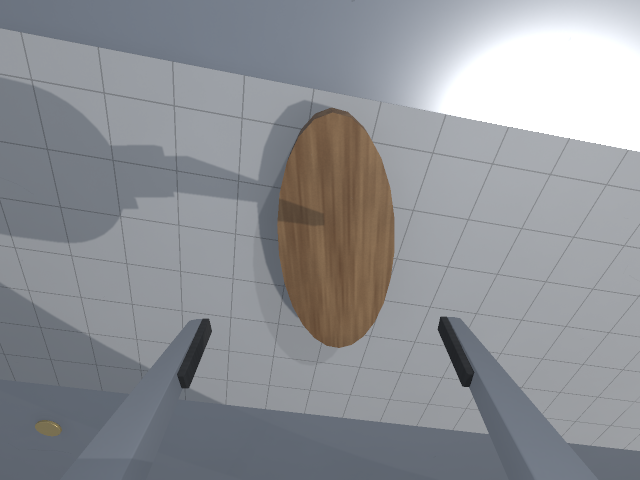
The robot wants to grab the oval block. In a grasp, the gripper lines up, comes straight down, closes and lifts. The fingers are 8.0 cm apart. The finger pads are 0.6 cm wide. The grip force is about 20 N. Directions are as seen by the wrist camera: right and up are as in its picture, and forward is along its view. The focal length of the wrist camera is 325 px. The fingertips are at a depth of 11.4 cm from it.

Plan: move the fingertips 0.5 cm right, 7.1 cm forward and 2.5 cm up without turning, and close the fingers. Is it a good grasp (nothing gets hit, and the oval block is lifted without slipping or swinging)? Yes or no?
Yes

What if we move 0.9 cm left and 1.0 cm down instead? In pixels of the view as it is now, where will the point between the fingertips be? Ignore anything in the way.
(298, 351)
